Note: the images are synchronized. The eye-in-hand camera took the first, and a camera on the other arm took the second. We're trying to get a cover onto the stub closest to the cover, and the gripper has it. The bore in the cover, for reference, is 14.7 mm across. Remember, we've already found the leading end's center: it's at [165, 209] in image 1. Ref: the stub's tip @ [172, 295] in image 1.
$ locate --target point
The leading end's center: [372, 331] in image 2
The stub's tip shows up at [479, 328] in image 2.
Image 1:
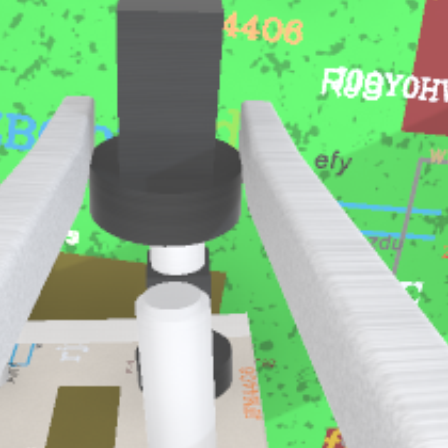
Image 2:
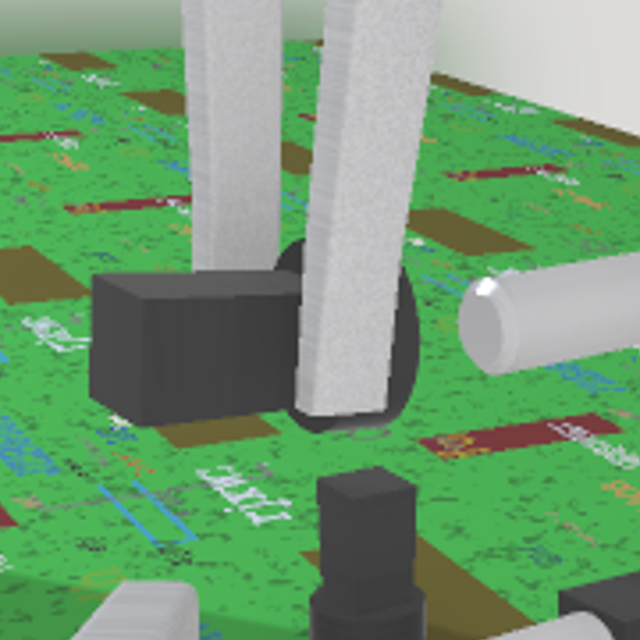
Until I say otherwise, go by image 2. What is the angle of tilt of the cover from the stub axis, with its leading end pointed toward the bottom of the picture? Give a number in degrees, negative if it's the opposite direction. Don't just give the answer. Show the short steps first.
Leading end at [372, 331]
30 mm back along its center line: [162, 346]
If it were straight, that would be at [172, 368]
The difference has a component of 23.8 px toward the top of the picture
At about 8.04 px/mm, that's 23.8 / 8.04 = 3.0 mm
Its tail end leans asin(3.0 / 30) = 6° that way, so its leading end points toward the bottom of the picture
Final answer: 6
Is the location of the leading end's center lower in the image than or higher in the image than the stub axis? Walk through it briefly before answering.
Leading end at [372, 331], stub at [479, 328]
Gap along the axis ≈ 18.1 mm
Pushed straight on, it lands at [480, 311]
Its miss has a component of 16.9 px toward the top of the picture
Scale that way ≈ 7.24 px/mm
Offset = 16.9 / 7.24 = 2.3 mm
Final answer: higher
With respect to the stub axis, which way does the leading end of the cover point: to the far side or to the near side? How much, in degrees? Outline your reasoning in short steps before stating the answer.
If it were straight, the cover would be seen about 57° from end-on
It's seen about 60° from end-on
Its tail end leans 60 - 57 = 3° to the far side, so its leading end points to the near side
Final answer: near side, 3 degrees
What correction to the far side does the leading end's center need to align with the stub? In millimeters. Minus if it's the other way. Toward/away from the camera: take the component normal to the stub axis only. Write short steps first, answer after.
Image 2: leading end at [372, 331], stub at [479, 328]
Image 1: leading end at [165, 209], stub at [172, 295]
Let g be the gap along the axis, d the offset away from image 2's camera, and s the offset downward in image 2
s ≈ -2.3 mm
In image 2 it looks 14.1 mm out along the axis: 0.81 g + 0.58 d = 14.1
In image 1 it looks -0.2 mm across the axis (right is positive): 0.96 d - 0.28 s = -0.2
Solving: g = 18.0 mm, d = -0.9 mm
Final answer: 0.9
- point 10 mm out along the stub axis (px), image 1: [168, 246]
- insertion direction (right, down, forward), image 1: [0.06, 0.98, 0.18]
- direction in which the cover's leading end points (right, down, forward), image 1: [-0.03, 0.97, 0.25]
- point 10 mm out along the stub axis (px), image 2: [421, 340]
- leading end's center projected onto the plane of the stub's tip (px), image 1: [171, 302]
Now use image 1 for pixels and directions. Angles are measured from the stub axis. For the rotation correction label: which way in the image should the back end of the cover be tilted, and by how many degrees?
Left, 5°
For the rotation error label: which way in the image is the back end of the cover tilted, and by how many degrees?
Right, 5°
